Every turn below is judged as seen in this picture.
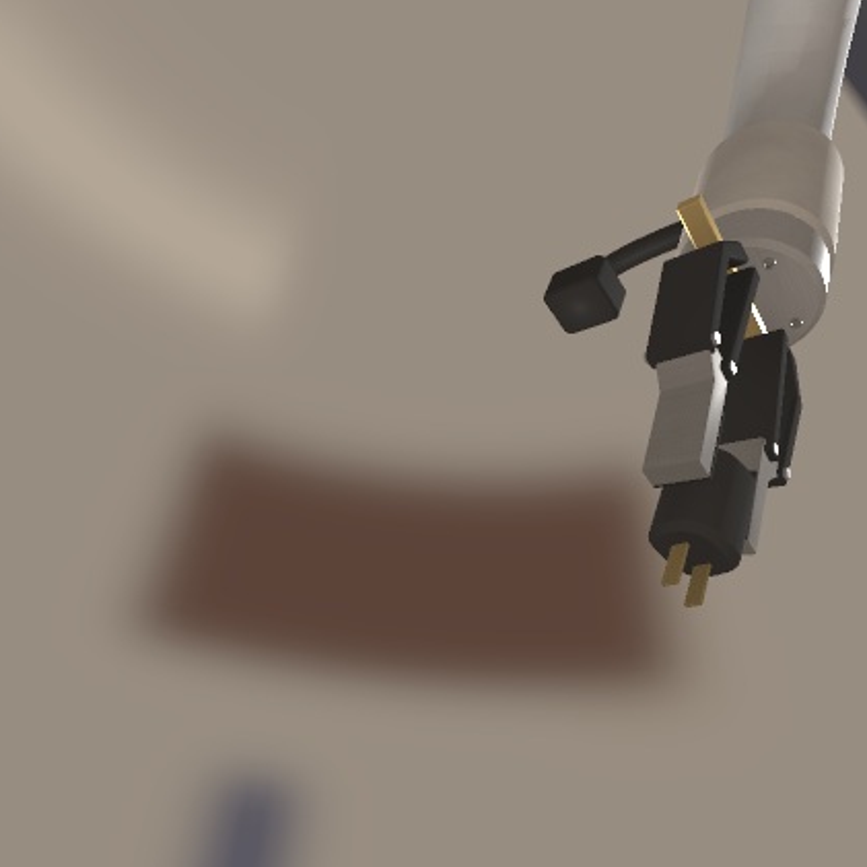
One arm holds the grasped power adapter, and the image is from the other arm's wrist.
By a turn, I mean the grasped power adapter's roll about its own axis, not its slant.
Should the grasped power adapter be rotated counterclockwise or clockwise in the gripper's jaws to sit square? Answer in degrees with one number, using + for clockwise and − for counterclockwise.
13
